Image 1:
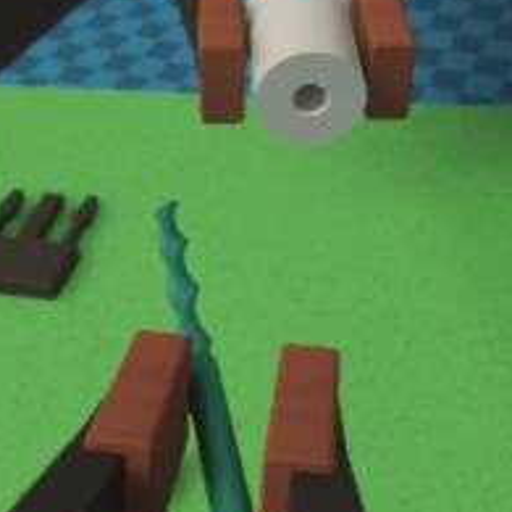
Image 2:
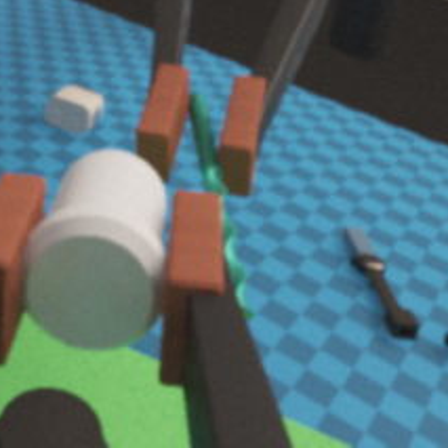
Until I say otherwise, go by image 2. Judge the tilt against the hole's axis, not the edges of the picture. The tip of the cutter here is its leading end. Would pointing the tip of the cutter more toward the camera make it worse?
No
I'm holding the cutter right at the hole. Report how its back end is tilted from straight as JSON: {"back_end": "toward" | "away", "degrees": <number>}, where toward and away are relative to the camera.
{"back_end": "toward", "degrees": 9}
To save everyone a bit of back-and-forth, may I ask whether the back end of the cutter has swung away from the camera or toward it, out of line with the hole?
Toward
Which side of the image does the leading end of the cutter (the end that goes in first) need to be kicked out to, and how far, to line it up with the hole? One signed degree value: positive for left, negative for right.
9°
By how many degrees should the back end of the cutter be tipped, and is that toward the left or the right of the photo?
9°, toward the right.
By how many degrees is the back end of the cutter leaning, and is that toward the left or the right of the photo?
9°, toward the left.
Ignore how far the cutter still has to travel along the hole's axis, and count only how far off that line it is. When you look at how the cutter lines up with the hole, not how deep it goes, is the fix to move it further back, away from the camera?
No
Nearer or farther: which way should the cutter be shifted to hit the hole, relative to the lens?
Nearer
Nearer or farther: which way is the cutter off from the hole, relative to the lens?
Farther
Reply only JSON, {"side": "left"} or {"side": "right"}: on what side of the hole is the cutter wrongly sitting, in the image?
{"side": "right"}
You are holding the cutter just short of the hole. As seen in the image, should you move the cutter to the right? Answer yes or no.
No
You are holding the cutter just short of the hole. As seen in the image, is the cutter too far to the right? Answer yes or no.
Yes
